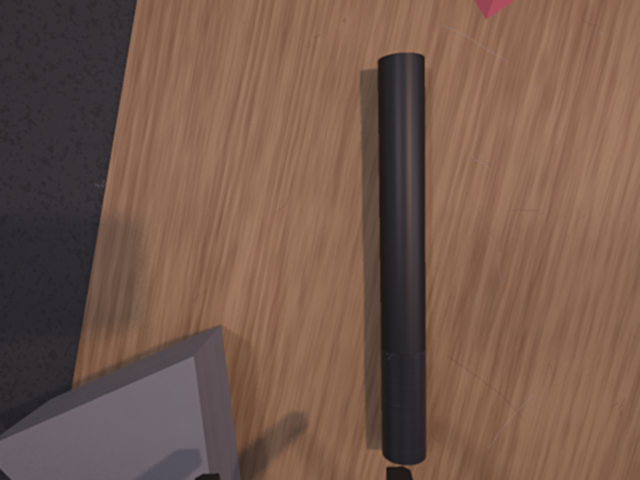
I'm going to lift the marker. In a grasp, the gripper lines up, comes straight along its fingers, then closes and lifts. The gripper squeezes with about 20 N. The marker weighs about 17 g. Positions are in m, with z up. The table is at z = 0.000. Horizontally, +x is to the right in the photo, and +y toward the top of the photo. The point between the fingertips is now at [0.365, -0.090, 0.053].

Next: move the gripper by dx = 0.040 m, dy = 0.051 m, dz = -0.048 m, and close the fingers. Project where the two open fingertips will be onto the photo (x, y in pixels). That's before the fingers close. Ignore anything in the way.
[359, 265] and [481, 259]

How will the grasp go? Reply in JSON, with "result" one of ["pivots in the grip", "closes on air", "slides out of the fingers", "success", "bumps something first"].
{"result": "success"}

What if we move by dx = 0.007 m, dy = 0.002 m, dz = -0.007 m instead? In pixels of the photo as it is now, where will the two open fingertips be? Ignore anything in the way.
[250, 458] and [407, 452]

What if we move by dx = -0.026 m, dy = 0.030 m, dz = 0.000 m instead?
[117, 371] and [285, 364]
